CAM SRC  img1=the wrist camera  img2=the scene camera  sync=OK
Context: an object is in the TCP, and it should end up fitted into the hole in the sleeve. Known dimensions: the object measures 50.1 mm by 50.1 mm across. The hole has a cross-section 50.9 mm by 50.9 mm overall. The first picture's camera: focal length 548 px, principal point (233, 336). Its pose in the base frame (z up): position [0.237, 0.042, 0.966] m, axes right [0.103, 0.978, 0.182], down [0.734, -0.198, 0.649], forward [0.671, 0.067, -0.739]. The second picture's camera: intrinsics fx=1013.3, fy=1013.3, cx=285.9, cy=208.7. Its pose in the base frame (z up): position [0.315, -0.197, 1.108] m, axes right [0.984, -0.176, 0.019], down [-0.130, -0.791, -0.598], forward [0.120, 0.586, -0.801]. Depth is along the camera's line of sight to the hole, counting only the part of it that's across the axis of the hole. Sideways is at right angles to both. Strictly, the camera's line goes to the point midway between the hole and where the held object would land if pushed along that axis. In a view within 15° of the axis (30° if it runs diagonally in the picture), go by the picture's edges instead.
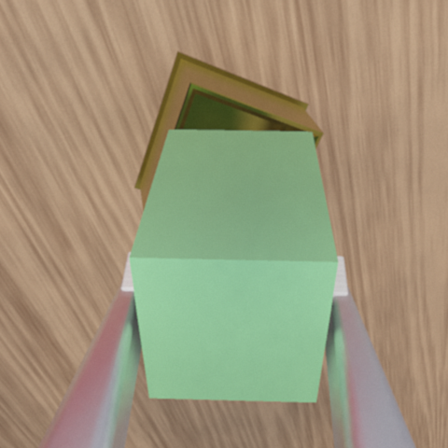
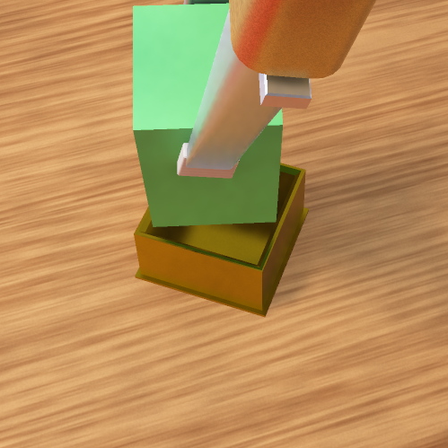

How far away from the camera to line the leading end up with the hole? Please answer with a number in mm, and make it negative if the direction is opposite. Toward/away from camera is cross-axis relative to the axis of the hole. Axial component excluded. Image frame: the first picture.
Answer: +3.4

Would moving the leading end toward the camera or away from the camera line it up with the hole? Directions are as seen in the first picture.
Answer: away

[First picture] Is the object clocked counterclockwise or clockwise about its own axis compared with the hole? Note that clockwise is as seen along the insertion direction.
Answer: counterclockwise

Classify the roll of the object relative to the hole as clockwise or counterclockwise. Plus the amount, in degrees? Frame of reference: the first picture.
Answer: 23 degrees counterclockwise

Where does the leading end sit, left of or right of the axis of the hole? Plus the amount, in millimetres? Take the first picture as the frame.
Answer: 0.2 mm left

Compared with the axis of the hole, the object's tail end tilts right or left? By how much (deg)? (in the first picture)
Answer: 12 degrees left

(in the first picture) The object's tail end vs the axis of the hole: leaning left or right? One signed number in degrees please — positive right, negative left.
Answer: -12
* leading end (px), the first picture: (239, 196)
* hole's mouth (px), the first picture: (232, 177)
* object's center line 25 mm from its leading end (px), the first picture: (237, 230)
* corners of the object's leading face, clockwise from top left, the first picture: (169, 129), (312, 131), (299, 253), (177, 251)
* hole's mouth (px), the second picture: (221, 200)
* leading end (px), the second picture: (212, 169)
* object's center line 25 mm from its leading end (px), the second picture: (211, 141)
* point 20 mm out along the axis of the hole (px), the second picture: (220, 171)
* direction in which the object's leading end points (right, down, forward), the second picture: [-0.04, 0.41, 0.91]
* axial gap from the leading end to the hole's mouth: 23.3 mm
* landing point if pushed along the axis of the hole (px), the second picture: (214, 203)
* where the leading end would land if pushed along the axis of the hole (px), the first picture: (228, 170)

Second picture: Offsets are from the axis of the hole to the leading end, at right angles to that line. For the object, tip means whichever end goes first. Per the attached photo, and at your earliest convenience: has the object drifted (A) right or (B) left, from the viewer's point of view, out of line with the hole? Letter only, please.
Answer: B

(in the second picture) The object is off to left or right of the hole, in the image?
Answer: Left

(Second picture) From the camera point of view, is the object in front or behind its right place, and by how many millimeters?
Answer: In front, 1.4 mm

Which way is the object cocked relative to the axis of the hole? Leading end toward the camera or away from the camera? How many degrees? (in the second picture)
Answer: 12 degrees away

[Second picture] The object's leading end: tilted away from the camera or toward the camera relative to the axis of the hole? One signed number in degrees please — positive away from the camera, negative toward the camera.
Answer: +12
